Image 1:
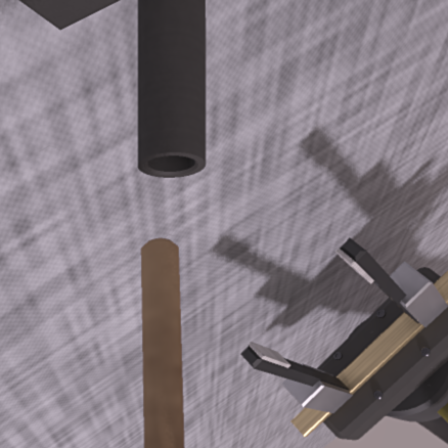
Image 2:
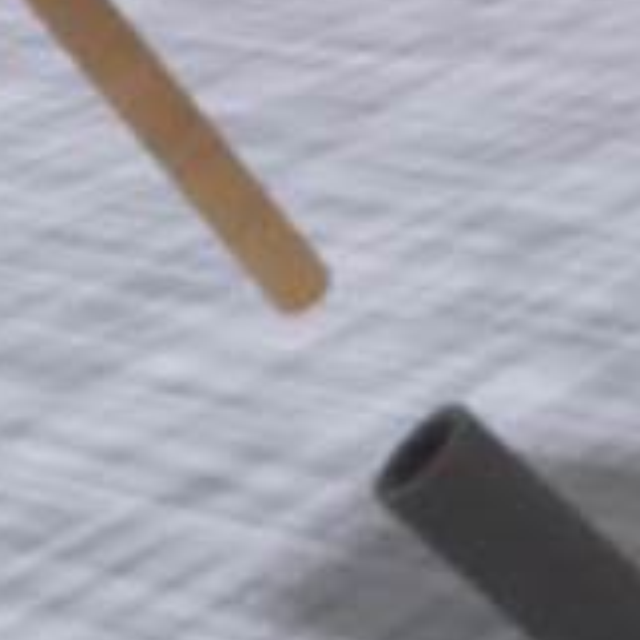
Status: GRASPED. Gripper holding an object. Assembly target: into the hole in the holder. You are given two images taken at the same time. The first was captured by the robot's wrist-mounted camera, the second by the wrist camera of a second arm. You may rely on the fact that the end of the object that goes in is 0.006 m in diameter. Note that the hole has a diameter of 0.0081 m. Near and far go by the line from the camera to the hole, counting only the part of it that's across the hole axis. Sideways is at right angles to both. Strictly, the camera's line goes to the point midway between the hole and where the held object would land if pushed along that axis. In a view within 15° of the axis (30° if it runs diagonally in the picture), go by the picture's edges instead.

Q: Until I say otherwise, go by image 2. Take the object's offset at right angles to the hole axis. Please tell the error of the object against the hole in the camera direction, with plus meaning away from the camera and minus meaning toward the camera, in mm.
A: +6.4 mm
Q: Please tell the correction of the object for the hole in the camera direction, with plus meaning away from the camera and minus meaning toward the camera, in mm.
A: -6.4 mm
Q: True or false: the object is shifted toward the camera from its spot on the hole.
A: False
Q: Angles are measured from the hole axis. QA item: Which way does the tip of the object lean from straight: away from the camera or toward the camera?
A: The tip leans 7° toward the camera.
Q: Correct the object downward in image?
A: Yes
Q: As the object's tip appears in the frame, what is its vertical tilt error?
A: Tip tilted down
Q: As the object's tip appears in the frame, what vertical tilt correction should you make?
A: Tip tilted up
